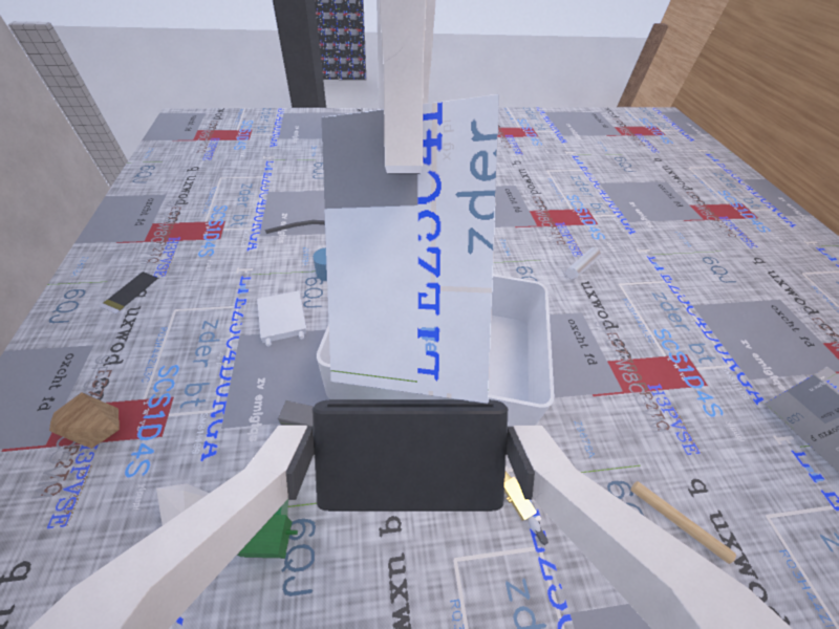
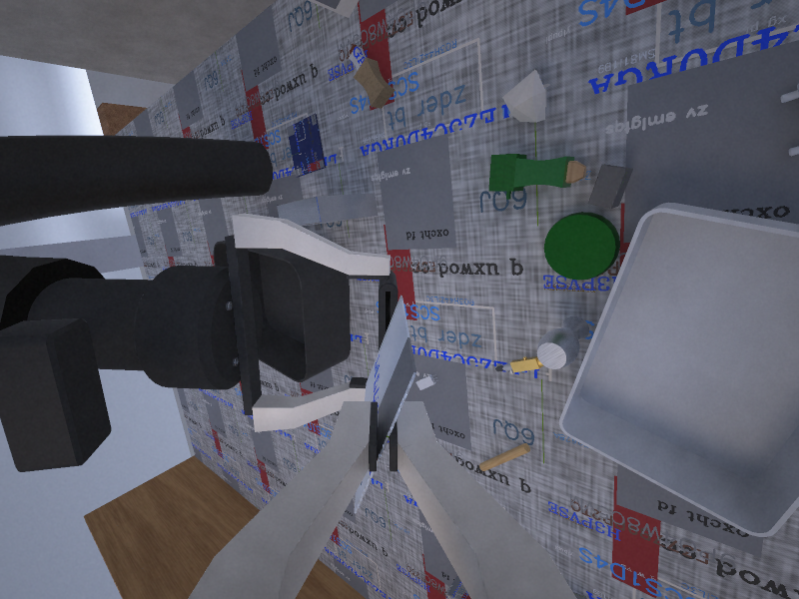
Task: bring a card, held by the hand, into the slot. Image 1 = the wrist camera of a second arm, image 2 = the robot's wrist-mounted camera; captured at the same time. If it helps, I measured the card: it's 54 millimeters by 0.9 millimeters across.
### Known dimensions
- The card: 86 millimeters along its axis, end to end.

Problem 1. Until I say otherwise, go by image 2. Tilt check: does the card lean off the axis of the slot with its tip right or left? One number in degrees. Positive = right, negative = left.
0
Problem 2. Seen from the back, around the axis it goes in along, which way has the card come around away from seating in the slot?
Clockwise
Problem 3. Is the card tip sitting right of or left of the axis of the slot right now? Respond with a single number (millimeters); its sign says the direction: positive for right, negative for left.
-2.2
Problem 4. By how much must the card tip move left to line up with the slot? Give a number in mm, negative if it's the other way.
-2.2
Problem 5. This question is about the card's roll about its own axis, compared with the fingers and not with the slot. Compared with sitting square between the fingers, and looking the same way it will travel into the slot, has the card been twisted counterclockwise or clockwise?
clockwise
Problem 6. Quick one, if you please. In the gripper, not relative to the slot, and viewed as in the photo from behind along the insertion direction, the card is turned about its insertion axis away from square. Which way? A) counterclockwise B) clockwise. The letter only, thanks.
B
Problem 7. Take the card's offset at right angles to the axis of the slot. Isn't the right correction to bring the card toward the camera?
No
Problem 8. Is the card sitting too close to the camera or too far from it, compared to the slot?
Too close
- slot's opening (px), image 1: [410, 405]
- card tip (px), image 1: [404, 391]
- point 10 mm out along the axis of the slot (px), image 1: [410, 376]
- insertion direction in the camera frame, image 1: [0.00, 0.99, 0.17]
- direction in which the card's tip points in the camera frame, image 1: [0.00, 0.99, 0.17]
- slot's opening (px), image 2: [387, 340]
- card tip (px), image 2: [383, 340]
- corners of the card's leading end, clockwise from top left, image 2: [399, 297], [401, 298], [368, 381], [366, 381]
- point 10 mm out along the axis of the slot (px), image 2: [387, 347]
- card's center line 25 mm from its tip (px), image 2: [383, 361]
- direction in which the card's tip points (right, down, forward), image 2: [-0.02, -0.26, 0.96]
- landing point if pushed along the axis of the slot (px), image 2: [383, 336]
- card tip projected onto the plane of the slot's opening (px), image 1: [404, 408]
